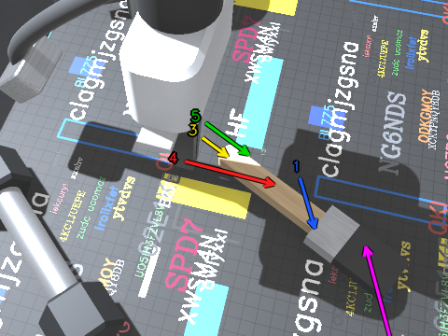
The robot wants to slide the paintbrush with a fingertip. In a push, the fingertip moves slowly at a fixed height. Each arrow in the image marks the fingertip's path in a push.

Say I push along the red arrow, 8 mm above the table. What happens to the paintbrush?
It slides, and turns clockwise by about 15° (seen from above).
